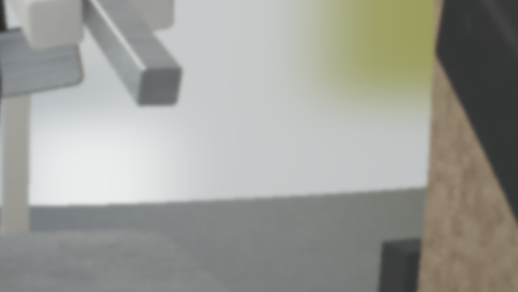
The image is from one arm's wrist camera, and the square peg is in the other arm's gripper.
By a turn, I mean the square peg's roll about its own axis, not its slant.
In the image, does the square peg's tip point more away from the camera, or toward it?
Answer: Toward
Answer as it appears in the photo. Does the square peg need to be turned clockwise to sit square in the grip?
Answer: No
